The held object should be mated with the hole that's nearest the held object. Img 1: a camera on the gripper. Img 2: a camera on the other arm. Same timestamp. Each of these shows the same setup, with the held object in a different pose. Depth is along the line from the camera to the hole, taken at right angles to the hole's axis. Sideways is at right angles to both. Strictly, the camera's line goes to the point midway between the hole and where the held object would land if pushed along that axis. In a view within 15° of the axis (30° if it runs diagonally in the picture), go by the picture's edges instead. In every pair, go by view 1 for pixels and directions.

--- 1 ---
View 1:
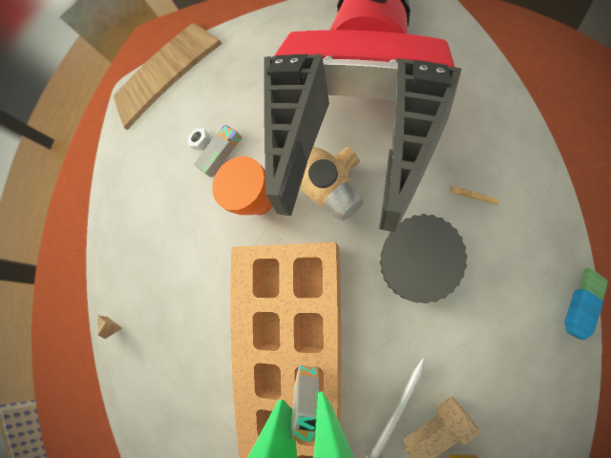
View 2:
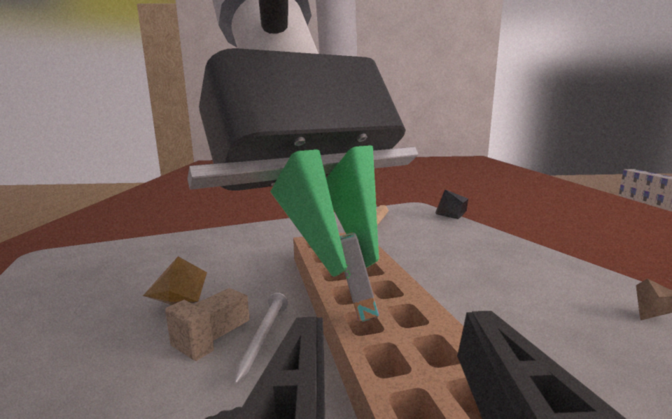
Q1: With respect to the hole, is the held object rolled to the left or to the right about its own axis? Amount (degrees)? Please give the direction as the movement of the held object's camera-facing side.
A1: right, 12.9 degrees
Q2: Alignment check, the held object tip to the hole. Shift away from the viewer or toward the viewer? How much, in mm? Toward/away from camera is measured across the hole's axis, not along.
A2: away, 6.3 mm
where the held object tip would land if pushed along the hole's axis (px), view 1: [309, 373]
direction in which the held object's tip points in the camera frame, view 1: [0.01, -0.03, 1.00]

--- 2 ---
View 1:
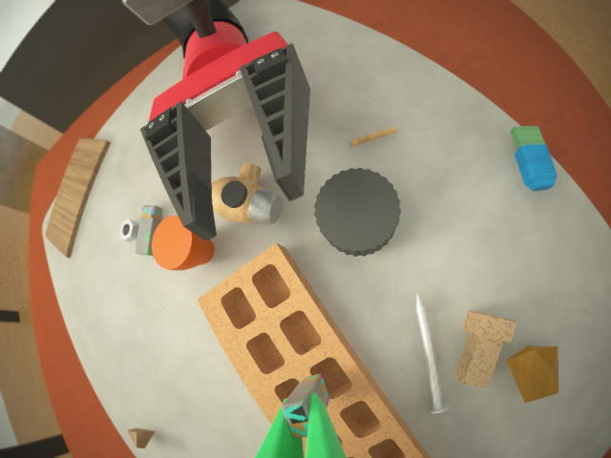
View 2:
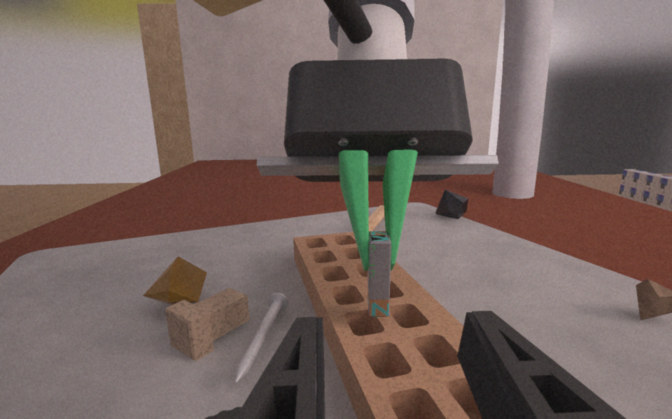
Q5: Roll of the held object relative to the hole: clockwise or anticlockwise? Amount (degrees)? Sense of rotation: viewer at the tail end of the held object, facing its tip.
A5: clockwise, 16.7 degrees
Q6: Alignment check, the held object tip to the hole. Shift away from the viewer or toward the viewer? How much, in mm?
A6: toward, 6.0 mm
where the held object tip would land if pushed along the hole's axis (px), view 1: [319, 384]
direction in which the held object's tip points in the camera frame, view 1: [0.22, 0.21, 0.95]
